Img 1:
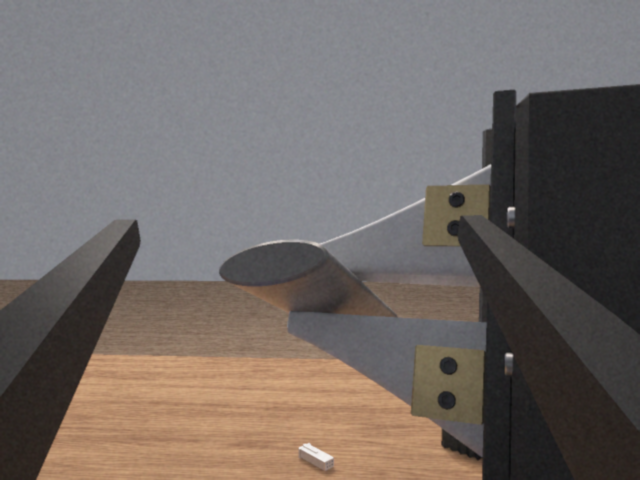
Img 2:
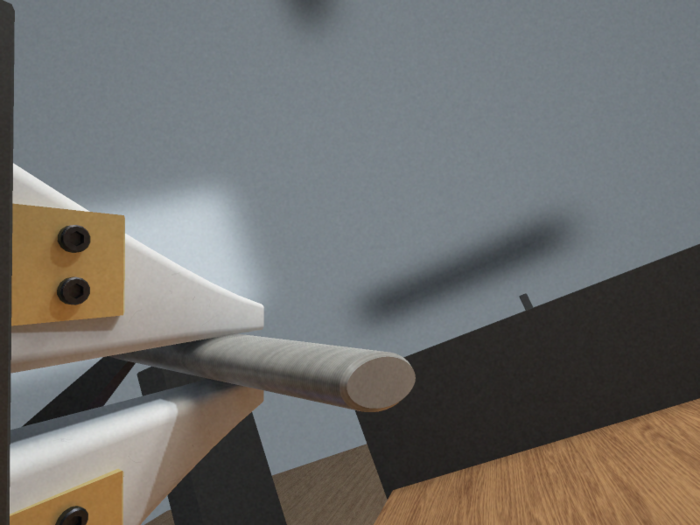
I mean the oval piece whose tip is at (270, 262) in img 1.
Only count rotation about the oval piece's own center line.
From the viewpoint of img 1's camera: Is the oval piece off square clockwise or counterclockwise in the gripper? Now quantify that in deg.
counterclockwise, 10°
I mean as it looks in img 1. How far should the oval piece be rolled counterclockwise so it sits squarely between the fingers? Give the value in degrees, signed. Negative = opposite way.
-10
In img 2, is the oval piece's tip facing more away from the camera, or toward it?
away
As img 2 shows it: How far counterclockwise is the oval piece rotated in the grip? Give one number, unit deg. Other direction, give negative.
-10
